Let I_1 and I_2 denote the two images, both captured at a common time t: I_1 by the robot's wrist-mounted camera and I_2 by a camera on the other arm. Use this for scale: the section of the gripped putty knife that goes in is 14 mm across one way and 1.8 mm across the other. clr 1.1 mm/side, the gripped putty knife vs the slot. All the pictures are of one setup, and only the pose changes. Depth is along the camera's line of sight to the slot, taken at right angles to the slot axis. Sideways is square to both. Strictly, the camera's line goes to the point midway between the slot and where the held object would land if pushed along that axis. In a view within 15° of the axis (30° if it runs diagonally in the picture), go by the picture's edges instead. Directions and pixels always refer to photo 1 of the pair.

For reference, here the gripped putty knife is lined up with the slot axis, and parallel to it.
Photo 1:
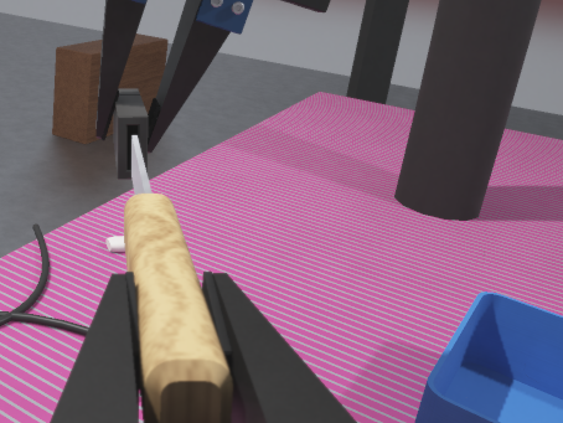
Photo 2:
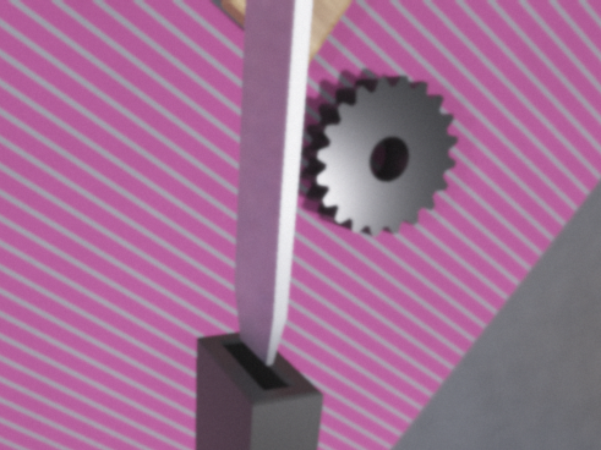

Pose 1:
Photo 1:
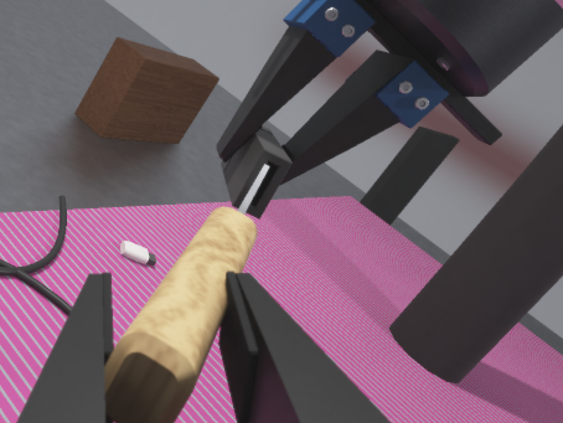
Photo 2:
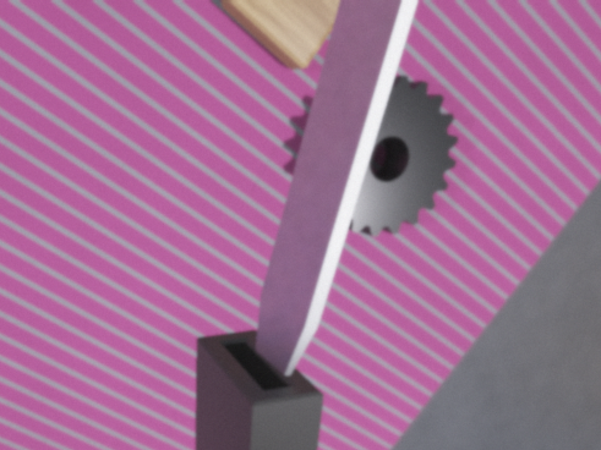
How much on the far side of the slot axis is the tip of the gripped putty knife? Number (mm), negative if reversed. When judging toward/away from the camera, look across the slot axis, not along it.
-2.6
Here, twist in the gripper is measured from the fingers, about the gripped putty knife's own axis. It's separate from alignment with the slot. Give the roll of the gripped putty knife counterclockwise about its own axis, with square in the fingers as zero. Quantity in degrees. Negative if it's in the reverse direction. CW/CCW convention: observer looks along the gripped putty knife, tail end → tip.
-26
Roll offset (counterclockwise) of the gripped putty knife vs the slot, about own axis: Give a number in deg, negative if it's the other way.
1
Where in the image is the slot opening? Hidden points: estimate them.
(262, 185)

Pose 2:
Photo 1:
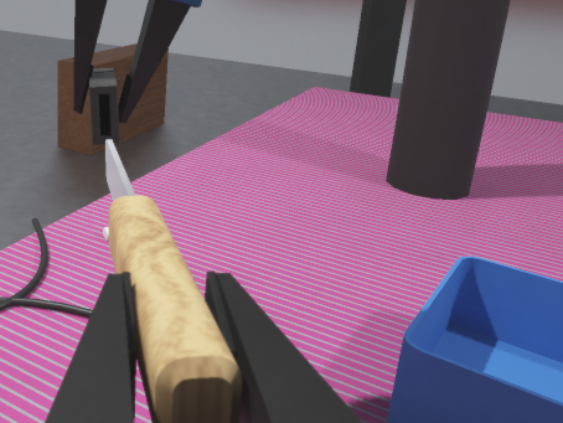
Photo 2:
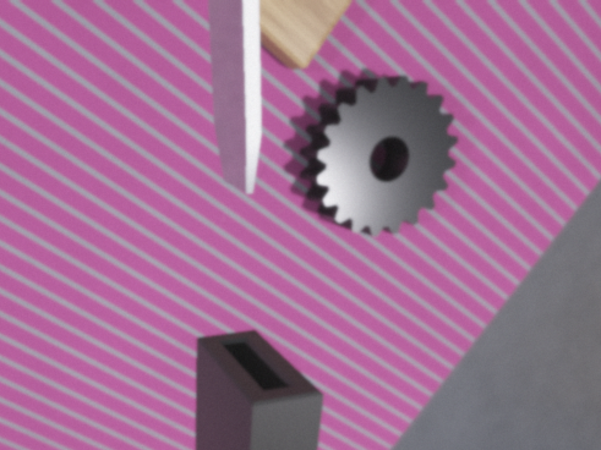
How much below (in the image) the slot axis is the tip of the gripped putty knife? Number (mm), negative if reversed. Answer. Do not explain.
9.0
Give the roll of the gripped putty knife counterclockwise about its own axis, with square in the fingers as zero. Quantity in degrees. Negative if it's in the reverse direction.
0
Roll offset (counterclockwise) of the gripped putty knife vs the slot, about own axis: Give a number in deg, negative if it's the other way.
-3
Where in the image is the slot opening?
(104, 115)

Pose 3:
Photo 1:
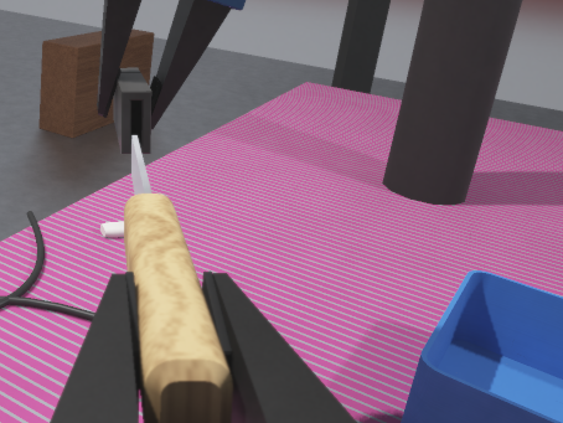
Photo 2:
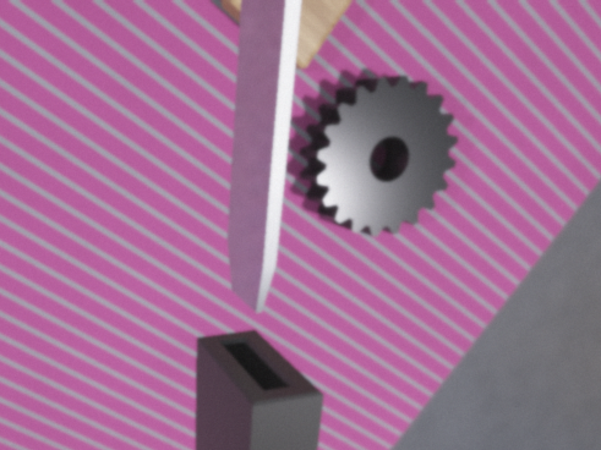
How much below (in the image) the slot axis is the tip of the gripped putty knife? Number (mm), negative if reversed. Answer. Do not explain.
8.0
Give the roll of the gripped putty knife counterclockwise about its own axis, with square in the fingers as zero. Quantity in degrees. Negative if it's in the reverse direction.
0
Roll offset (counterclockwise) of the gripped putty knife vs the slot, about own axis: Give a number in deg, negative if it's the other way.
0
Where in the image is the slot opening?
(136, 123)

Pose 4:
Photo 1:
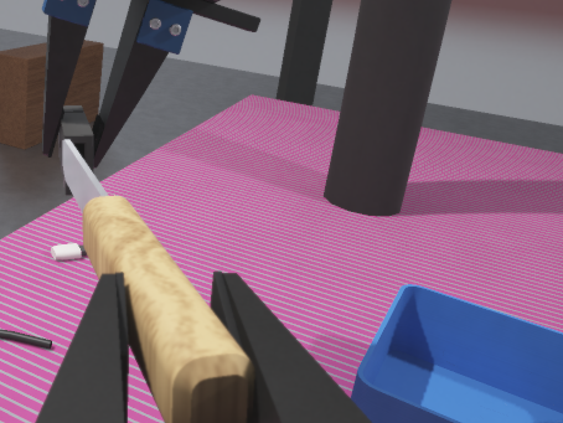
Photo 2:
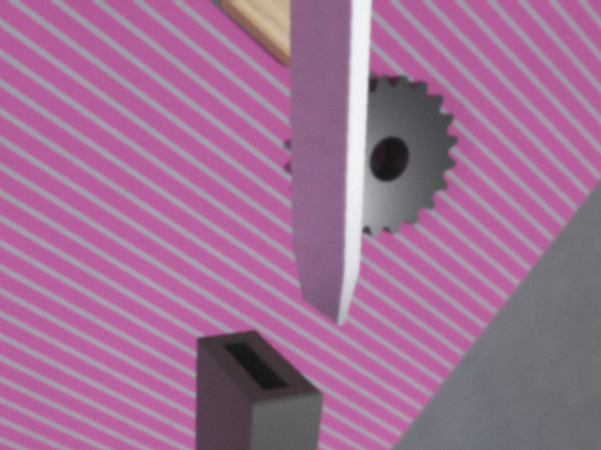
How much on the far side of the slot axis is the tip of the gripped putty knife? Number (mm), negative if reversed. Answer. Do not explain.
-8.4
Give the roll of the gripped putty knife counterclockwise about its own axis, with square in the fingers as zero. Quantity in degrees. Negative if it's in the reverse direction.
0
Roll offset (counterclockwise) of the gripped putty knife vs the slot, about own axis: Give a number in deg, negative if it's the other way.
0
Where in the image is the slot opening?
(79, 165)

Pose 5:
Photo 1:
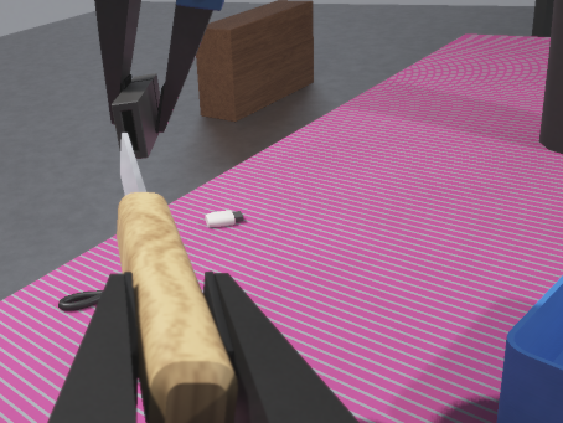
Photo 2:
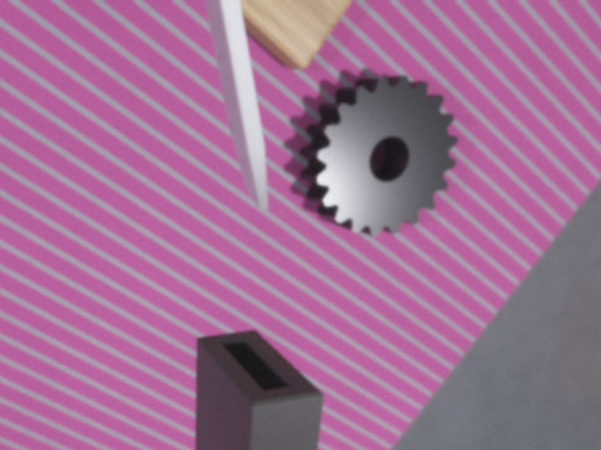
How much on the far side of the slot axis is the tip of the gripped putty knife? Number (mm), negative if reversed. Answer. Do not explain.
-1.7
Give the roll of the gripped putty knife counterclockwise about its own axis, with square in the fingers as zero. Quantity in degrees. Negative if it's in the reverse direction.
-3
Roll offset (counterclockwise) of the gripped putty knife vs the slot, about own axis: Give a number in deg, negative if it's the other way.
-13
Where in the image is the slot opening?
(129, 131)
